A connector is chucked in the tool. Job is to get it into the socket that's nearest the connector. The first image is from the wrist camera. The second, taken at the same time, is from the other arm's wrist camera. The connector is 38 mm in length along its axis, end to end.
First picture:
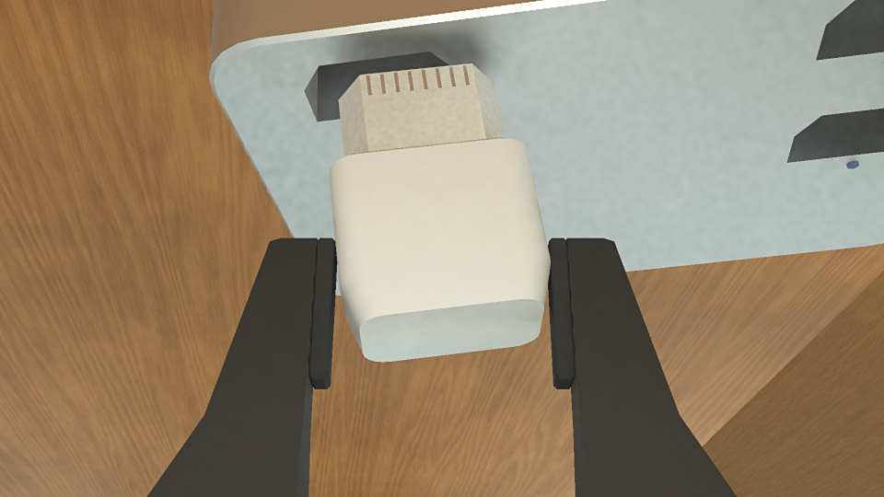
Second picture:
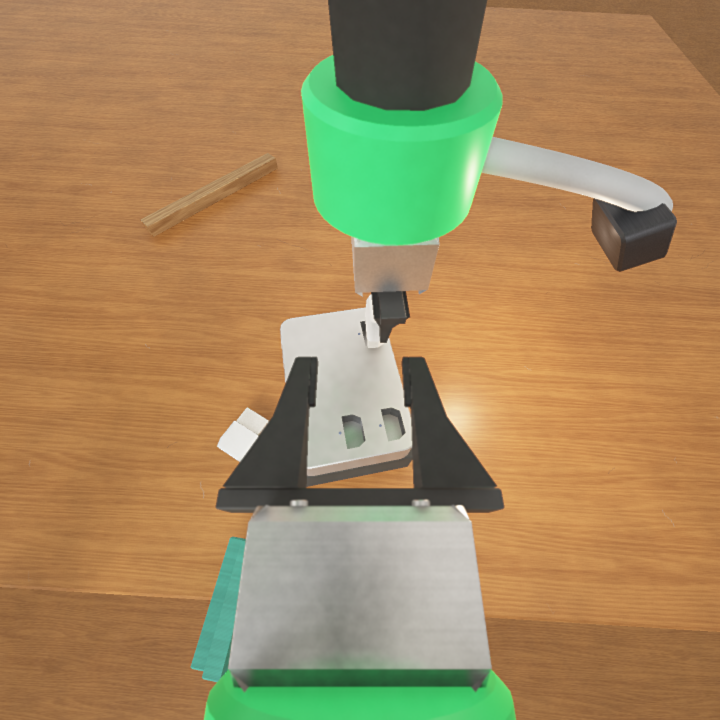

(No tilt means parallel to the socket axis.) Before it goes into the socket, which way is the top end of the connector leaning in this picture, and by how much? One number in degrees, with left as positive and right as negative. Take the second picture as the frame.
-2°
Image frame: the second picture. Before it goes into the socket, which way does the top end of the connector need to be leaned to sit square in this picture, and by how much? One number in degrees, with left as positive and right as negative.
2°
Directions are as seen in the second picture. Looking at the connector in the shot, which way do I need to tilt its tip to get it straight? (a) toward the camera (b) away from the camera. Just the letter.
a
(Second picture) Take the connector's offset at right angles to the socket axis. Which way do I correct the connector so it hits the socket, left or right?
left
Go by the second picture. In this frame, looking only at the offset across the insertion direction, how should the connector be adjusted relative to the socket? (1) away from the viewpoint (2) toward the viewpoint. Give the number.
1
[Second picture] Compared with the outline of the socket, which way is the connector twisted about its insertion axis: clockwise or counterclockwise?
It's twisted clockwise.
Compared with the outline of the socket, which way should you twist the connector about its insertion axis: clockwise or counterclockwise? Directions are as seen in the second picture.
Twist it counterclockwise.
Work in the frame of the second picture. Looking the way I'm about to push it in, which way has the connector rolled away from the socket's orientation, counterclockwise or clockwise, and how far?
Clockwise, 8°.
